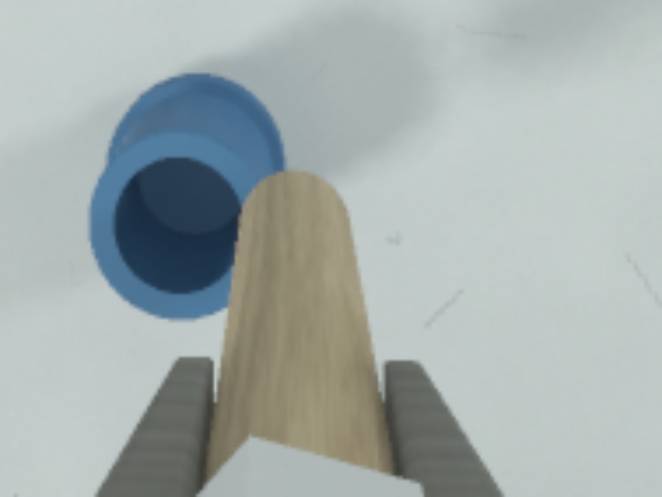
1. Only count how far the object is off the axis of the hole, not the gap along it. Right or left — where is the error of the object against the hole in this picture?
Right
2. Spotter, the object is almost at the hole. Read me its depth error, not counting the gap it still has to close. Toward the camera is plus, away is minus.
+5 mm
